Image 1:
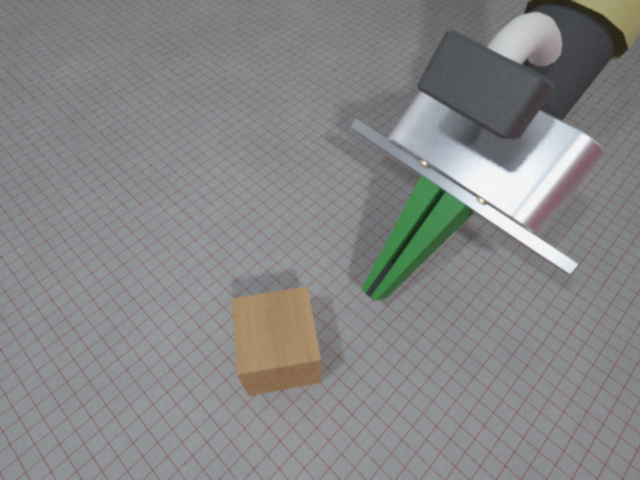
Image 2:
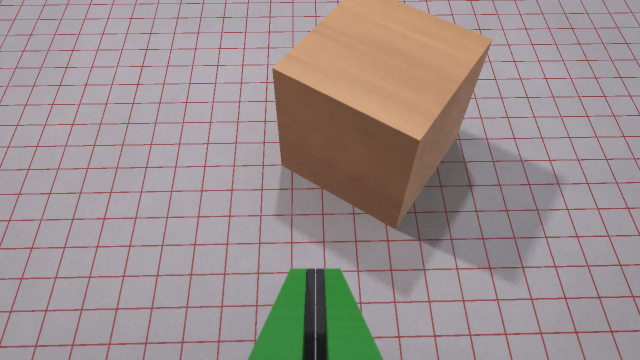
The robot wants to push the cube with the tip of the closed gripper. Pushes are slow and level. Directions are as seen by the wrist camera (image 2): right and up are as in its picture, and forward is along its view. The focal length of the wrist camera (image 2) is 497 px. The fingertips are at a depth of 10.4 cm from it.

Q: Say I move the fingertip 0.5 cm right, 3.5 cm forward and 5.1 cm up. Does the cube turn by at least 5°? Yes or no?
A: Yes

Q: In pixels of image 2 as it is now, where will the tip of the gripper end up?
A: (333, 90)

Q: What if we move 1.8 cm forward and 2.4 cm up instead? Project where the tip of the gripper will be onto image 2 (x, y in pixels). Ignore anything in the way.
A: (316, 190)

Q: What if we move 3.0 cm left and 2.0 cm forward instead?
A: (196, 285)

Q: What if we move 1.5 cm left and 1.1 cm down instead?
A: (241, 356)
